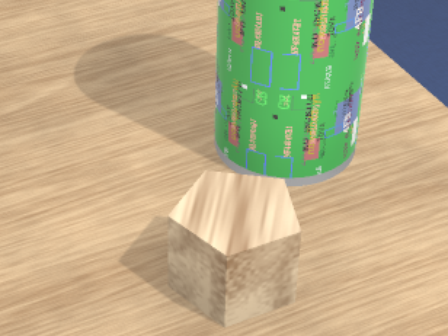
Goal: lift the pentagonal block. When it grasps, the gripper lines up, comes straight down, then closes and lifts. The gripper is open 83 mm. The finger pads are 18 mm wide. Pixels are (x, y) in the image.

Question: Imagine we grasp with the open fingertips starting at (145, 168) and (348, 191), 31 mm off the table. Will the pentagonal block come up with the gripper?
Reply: Yes
